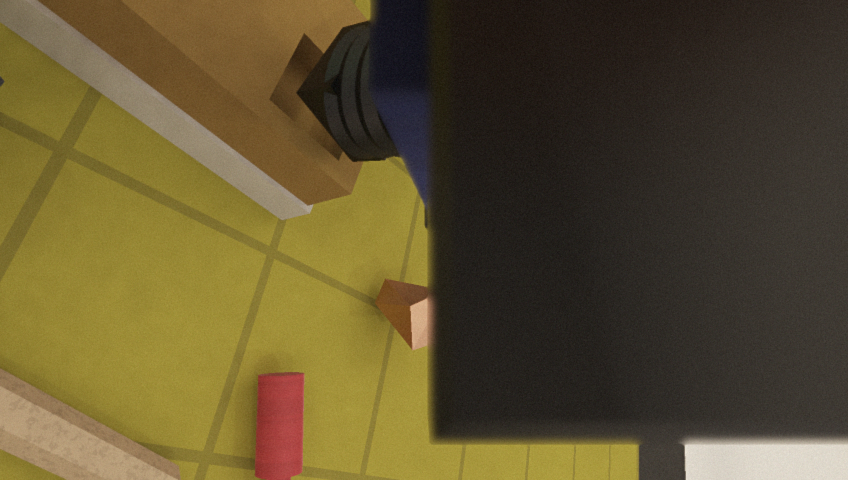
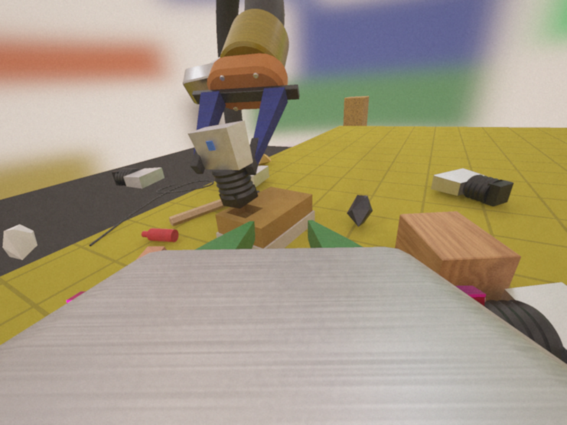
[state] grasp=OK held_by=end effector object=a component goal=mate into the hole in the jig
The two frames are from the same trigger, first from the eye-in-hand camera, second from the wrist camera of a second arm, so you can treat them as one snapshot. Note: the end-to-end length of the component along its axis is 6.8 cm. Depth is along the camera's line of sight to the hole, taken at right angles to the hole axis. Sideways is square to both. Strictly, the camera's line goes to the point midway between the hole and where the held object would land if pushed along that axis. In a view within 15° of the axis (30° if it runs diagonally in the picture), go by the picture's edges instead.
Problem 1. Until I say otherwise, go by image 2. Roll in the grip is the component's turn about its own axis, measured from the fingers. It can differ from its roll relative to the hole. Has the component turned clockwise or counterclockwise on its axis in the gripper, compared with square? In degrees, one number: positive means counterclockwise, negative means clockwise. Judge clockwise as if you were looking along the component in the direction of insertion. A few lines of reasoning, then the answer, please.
Across its tip, its midline runs from (232, 207) to (249, 196)
Square in the fingers, that would run from (236, 207) to (245, 196)
So it's rolled about 26° clockwise
Answer: -26

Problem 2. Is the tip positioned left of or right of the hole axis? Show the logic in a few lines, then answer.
Tip at (241, 201), hole at (244, 210)
Gap along the axis ≈ 8.9 mm
Pushed straight in, it lands at (242, 210)
Its miss has a component of 2.5 px left
Scale that way ≈ 1.08 px/mm
Offset = 2.5 / 1.08 = 2.3 mm
Answer: left

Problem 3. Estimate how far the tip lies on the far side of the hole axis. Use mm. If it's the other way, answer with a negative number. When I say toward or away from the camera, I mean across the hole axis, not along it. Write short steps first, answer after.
Image 2: tip at (241, 201), hole at (244, 210)
Image 1: tip at (344, 96), hole at (321, 97)
Let g be the gap along the axis, d the offset away from image 2's camera, and s the offset to the right in image 2
s ≈ -2.3 mm
In image 2 it looks 8.5 mm out along the axis: 0.91 g + 0.41 d = 8.5
In image 1 it looks 5.5 mm out along the axis: 0.72 g - 0.68 d + 0.18 s = 5.5
Solving: g = 9.0 mm, d = 0.8 mm
Answer: 0.8

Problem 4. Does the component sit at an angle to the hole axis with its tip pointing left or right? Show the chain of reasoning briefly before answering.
Tip at (241, 201)
50 mm back along its center line: (222, 148)
If it were straight, that would be at (233, 146)
The difference has a component of 11.4 px left
At about 1.21 px/mm, that's 11.4 / 1.21 = 9.4 mm
Its tail end leans asin(9.4 / 50) = 11° that way, so its tip points right
Answer: right

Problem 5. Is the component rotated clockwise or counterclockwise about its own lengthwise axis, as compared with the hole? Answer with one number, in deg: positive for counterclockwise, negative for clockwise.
-4
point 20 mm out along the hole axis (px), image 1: (374, 73)
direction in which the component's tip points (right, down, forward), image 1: [-0.81, -0.06, 0.59]
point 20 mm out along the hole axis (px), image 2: (242, 190)
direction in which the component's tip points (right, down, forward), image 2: [0.24, 0.86, 0.44]
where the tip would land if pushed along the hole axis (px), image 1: (322, 106)
